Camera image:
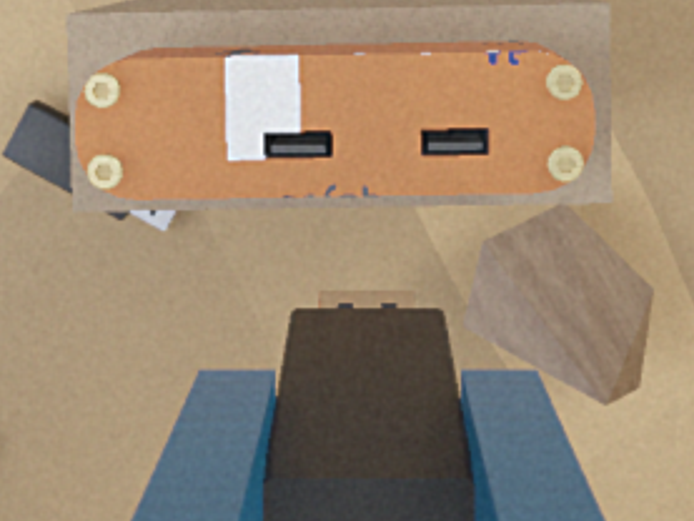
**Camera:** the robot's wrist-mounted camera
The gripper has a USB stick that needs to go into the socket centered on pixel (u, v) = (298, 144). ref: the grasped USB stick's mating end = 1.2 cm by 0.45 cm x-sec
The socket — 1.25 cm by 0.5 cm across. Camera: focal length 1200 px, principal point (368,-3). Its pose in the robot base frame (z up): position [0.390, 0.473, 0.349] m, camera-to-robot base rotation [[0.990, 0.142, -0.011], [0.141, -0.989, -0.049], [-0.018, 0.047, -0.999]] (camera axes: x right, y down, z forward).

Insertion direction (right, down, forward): [0.02, -0.05, 1.00]

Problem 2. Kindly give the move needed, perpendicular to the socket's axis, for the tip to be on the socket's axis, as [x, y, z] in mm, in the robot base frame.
[-14.9, 7.1, 0.0]

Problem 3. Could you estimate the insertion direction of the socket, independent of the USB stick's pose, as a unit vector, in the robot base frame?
[0.00, 0.00, -1.00]

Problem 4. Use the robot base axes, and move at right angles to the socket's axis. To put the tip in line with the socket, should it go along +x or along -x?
-x
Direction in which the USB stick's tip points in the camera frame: [0.00, -0.10, 1.00]
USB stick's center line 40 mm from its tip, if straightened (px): (359,440)

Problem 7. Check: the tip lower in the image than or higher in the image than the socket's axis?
Lower

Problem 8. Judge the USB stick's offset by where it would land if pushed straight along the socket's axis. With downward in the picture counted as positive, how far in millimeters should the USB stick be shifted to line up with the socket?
-9.1 mm
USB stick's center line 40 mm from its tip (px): (368,460)
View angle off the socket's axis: 11 degrees

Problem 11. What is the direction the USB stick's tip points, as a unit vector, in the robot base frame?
[-0.03, 0.05, -1.00]

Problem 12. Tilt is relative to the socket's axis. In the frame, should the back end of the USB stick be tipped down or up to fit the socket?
up

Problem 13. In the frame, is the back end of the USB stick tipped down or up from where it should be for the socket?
down

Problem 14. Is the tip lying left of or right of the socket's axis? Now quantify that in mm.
Right, 13.8 mm

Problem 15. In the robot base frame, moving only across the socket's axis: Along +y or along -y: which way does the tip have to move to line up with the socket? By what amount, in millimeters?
+y, 7.1 mm
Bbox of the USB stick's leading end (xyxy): [319, 289, 415, 324]
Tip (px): (367,307)
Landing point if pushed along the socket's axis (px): (374,195)

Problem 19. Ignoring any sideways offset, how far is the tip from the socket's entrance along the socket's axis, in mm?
Unclear from nearly end-on: about 56 to 79 mm. A side view would help.
